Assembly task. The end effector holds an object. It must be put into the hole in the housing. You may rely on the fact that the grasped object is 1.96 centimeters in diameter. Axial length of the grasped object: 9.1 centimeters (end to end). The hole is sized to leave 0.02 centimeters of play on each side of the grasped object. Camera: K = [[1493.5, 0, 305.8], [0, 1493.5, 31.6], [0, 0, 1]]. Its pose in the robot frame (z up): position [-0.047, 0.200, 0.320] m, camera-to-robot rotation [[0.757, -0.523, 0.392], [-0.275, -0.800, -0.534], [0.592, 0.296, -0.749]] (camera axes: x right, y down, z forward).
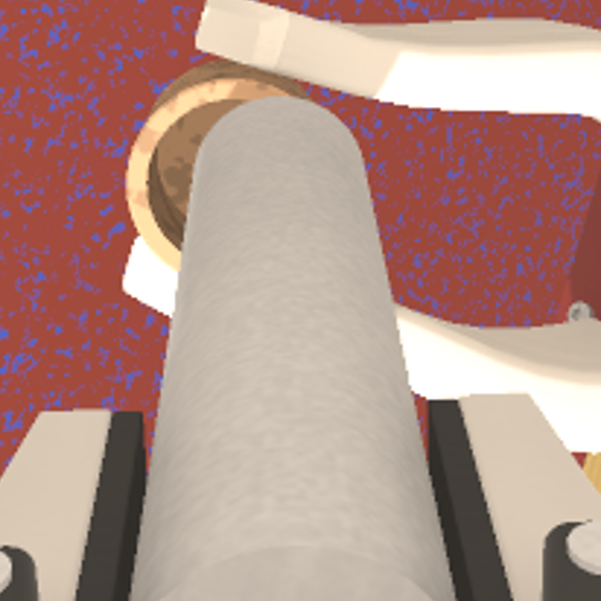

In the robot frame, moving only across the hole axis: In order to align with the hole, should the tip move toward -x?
Yes
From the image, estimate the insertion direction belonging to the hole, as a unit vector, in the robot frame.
[0.40, -0.46, -0.79]
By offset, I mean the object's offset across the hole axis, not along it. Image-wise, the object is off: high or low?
High
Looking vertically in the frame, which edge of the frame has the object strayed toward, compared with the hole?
The top edge
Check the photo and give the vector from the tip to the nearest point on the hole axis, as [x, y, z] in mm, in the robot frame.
[-4.7, 0.6, -2.7]
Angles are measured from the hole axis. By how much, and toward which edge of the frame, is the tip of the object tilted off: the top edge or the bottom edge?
8° toward the top edge
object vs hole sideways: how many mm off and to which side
5.3 mm, right
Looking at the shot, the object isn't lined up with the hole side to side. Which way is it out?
Right
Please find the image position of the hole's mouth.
(232, 184)
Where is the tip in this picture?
(279, 179)
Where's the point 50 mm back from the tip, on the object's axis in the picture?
(285, 373)
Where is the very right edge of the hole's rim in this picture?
(318, 183)
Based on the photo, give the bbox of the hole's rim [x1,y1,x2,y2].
[146, 99, 318, 268]
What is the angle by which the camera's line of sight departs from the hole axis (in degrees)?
10 degrees
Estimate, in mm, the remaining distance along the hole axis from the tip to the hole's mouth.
Unclear when looking along the axis: roughly 0 to 13 mm. A look from the side would settle it.
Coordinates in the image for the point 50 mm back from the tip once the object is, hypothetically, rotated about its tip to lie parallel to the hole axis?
(292, 290)
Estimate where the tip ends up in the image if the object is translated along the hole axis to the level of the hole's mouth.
(278, 174)
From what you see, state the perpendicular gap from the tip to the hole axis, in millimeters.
5.5 mm
